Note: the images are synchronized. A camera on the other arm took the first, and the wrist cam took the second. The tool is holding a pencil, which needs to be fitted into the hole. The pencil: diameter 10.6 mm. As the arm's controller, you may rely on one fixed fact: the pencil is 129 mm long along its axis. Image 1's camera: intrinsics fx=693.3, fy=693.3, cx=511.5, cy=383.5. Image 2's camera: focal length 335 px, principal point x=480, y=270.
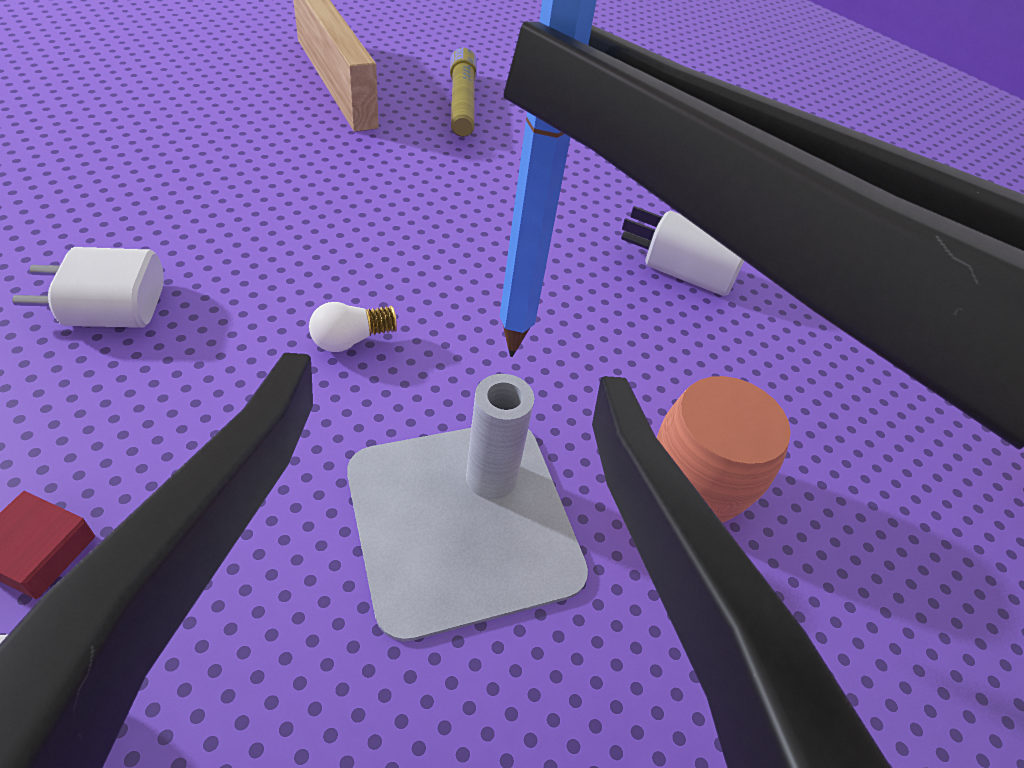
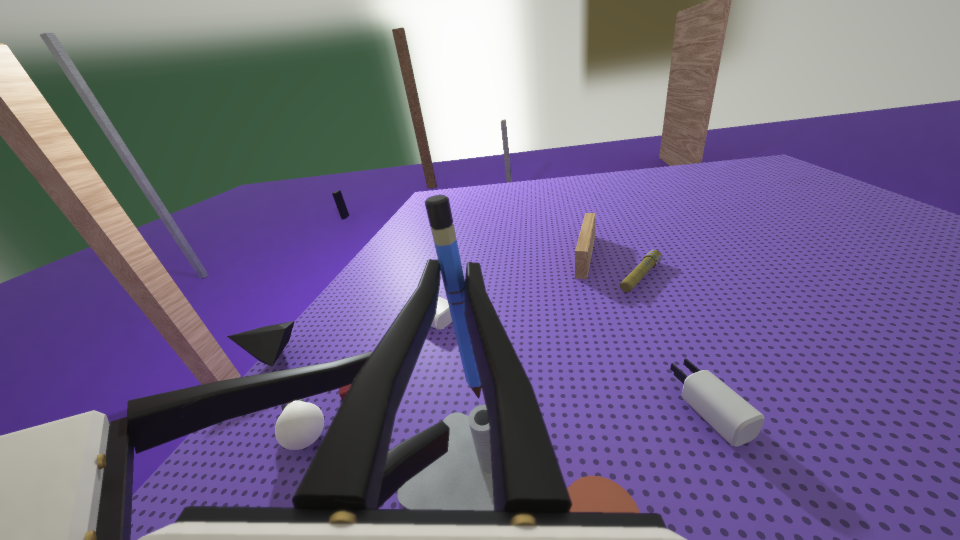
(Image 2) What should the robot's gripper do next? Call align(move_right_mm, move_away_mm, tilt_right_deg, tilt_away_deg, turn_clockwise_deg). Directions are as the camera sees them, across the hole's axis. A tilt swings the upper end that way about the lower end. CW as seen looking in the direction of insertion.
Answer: align(0.0, 0.0, 0, 0, 0)
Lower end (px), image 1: x=511, y=355
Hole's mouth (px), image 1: x=504, y=395
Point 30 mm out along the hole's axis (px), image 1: x=515, y=330
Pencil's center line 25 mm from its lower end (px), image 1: x=521, y=294
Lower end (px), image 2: x=478, y=397
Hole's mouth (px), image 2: x=482, y=417
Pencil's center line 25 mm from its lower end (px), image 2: x=472, y=369
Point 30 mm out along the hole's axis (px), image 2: x=476, y=385
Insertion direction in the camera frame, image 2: [0.14, 0.86, 0.50]
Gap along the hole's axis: 19 mm
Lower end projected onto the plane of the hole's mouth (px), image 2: x=482, y=417
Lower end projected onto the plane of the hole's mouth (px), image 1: x=504, y=395
